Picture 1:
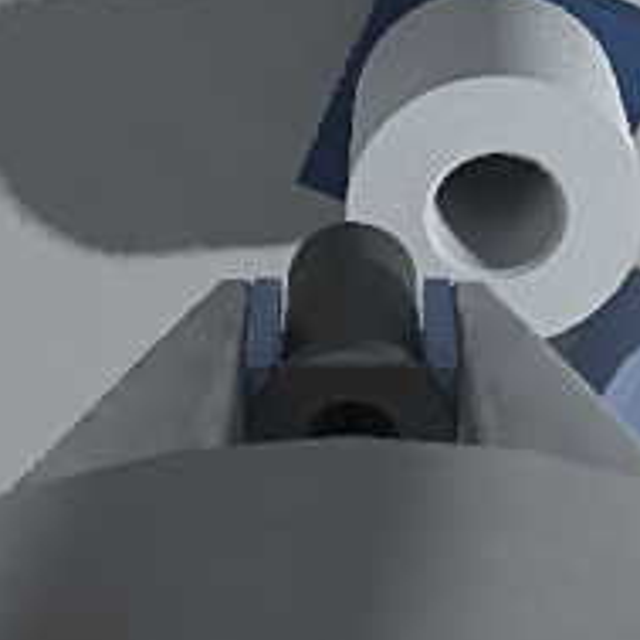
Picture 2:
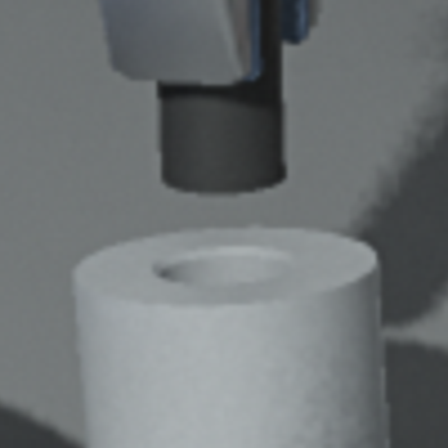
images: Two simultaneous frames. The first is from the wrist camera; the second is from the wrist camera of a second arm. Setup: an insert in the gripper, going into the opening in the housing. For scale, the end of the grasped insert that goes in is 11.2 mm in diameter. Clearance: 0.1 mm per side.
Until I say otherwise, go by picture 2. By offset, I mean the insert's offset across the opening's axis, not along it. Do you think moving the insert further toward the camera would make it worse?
No

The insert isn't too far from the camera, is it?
Yes, it is.
